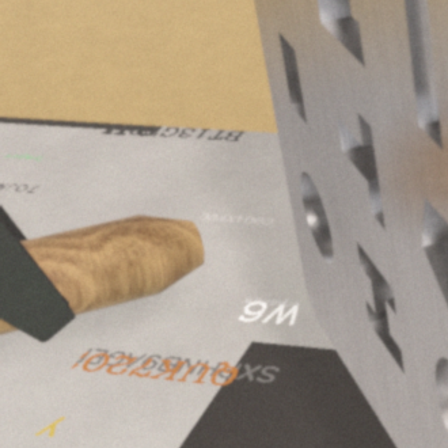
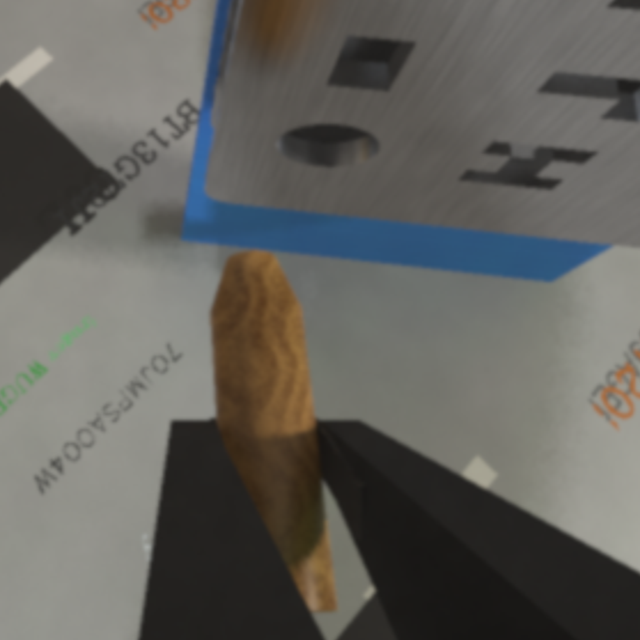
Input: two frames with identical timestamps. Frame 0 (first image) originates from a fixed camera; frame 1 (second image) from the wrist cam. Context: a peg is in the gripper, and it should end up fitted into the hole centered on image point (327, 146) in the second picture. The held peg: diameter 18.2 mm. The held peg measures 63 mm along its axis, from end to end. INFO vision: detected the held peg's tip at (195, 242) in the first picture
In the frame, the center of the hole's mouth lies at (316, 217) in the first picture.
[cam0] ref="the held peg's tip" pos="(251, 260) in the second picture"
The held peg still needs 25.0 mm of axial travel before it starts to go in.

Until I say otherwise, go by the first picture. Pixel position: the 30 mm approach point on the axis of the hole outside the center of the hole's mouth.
(183, 255)
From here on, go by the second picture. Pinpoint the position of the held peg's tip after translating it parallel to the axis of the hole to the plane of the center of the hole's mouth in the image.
(257, 151)
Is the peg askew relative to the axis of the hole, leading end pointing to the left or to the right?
Left
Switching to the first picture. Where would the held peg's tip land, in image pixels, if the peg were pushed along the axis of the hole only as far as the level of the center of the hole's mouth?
(301, 213)
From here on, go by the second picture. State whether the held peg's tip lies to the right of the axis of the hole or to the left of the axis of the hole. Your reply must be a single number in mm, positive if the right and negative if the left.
-14.8
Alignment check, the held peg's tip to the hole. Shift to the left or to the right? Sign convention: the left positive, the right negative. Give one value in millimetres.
-14.8
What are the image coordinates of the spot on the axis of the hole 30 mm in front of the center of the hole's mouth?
(325, 284)
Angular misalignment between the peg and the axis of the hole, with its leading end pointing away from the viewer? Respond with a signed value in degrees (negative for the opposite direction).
5
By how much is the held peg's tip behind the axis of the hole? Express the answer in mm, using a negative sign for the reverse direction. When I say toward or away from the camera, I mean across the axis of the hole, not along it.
3.9
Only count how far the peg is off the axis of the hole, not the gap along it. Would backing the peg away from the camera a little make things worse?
Yes
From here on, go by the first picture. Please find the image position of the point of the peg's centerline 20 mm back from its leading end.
(107, 264)
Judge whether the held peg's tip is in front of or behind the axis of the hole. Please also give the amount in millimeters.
Behind, 15.2 mm
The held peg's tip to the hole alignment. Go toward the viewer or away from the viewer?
Toward
